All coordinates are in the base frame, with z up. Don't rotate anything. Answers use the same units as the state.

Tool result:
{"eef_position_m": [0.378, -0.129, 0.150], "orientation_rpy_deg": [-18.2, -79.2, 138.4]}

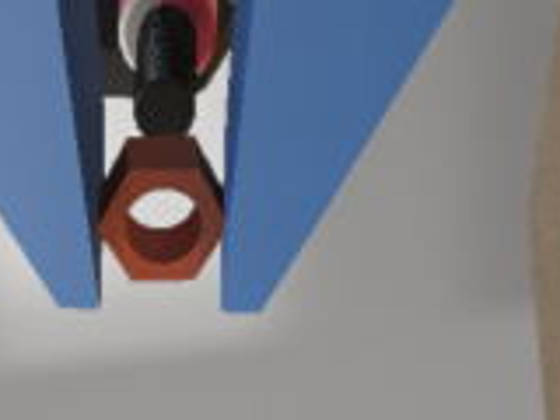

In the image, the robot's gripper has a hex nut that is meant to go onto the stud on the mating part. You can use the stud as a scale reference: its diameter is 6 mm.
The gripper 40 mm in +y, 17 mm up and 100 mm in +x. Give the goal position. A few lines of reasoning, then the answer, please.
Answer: Now at [0.378, -0.129, 0.150]
Move by [0.100, 0.040, 0.017]
x: 0.378 + 0.100 = 0.478
y: -0.129 + 0.040 = -0.089
z: 0.150 + 0.017 = 0.167
Final answer: [0.478, -0.089, 0.167]
